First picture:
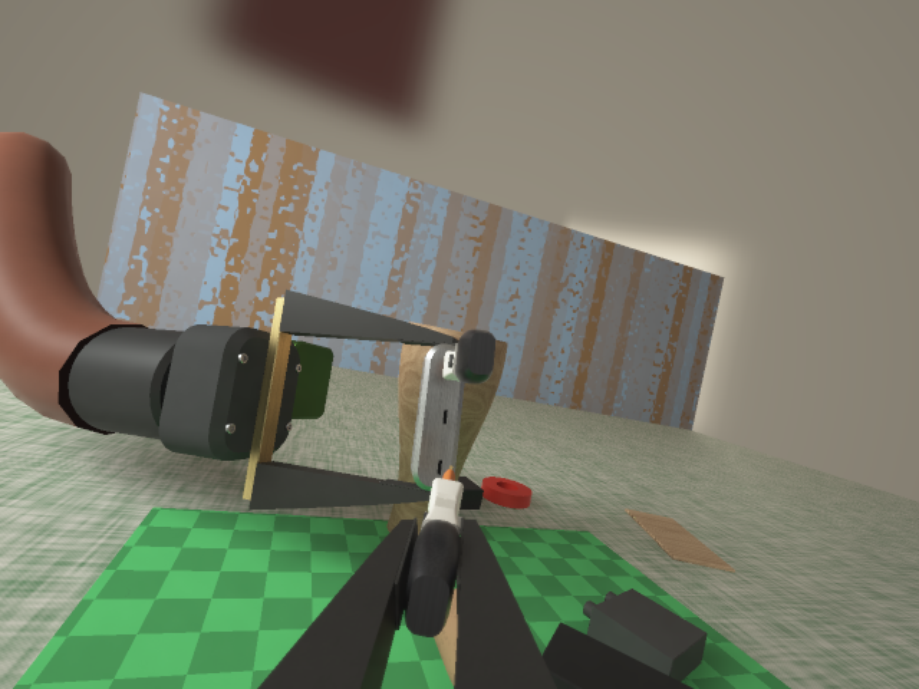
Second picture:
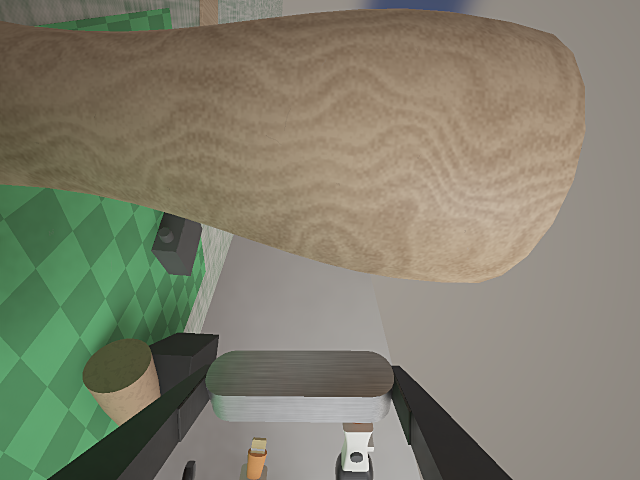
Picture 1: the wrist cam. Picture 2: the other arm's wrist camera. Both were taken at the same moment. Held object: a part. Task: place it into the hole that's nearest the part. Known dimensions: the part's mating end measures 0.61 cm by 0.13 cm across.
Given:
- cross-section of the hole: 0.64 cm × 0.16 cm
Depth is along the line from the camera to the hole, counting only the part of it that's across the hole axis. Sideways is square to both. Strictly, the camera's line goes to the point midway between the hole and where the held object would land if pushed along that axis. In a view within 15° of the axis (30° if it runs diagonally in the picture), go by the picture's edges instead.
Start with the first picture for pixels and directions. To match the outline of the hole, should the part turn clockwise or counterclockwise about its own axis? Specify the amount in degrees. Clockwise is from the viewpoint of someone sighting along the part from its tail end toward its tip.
4° counterclockwise

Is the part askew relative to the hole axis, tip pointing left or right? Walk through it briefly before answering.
Tip at (449, 473)
50 mm back along its center line: (438, 541)
If it were straight, that would be at (476, 505)
The difference has a component of 36.7 px left
At about 3.76 px/mm, that's 36.7 / 3.76 = 9.8 mm
Its tail end leans asin(9.8 / 50) = 11° that way, so its tip points right
Final answer: right

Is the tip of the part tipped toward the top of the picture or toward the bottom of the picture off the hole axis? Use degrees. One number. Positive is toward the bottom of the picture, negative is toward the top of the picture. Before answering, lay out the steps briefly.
Tip at (449, 473)
50 mm back along its center line: (438, 541)
If it were straight, that would be at (476, 505)
The difference has a component of 36.2 px toward the bottom of the picture
At about 3.96 px/mm, that's 36.2 / 3.96 = 9.1 mm
Its tail end leans asin(9.1 / 50) = 10° that way, so its tip points toward the top of the picture
Final answer: -10
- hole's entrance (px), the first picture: (439, 467)
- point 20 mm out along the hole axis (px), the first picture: (445, 475)
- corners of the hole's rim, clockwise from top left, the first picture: (438, 459), (442, 460), (440, 474), (436, 474)
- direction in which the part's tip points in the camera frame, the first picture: [0.04, -0.06, 1.00]
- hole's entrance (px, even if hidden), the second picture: (245, 395)
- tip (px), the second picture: (259, 438)
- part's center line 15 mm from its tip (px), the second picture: (255, 463)
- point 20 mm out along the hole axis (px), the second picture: (251, 425)
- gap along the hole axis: 29.7 mm
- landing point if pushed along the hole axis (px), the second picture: (251, 394)
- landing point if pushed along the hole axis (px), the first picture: (440, 461)
